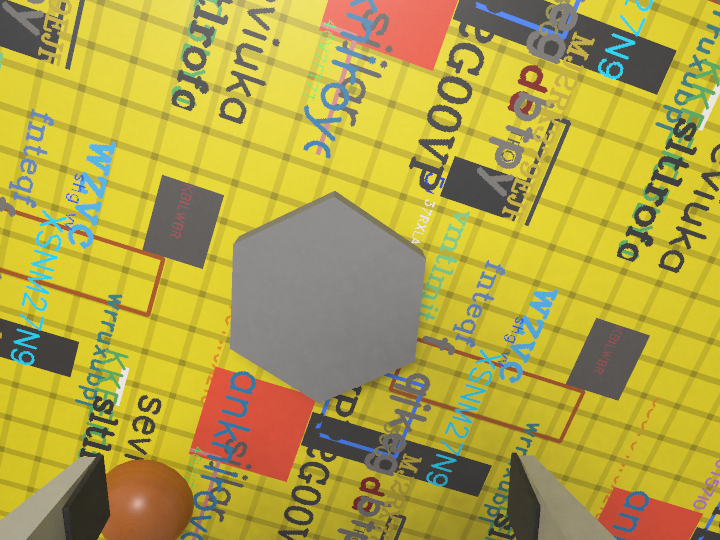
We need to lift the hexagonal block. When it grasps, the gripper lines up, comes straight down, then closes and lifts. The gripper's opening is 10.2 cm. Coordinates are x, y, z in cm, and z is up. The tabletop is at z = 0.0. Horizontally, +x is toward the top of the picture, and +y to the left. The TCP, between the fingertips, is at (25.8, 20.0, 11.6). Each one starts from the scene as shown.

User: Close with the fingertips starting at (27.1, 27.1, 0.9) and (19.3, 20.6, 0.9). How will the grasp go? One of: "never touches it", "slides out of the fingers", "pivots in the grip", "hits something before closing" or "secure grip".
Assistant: never touches it

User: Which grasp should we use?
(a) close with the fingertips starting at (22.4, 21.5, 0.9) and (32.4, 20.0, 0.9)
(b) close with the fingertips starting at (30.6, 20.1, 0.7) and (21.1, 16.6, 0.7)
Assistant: (a)

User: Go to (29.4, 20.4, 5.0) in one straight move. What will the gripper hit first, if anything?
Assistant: Nothing

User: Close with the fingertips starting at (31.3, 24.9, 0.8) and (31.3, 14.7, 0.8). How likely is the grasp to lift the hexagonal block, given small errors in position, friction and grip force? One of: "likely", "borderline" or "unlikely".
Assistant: unlikely

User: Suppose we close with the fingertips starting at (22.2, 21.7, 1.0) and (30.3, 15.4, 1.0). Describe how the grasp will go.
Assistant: It's held firmly, and lifts cleanly.

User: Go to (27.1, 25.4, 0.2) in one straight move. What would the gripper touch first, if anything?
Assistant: The hexagonal block

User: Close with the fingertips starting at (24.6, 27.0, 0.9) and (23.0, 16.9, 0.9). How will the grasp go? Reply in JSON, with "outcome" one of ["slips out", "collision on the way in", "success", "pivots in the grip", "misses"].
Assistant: {"outcome": "slips out"}

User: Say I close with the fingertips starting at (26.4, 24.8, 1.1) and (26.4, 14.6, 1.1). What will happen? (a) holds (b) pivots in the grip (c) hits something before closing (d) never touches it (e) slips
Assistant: a

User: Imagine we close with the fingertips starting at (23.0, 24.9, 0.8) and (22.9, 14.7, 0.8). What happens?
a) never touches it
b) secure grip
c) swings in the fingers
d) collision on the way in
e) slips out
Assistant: e

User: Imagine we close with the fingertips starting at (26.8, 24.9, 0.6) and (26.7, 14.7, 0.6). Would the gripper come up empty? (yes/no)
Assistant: no

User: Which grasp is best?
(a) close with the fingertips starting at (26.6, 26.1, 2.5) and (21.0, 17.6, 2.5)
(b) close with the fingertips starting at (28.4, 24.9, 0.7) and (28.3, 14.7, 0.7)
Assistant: (b)

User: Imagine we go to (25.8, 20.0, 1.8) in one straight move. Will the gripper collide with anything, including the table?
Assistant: No
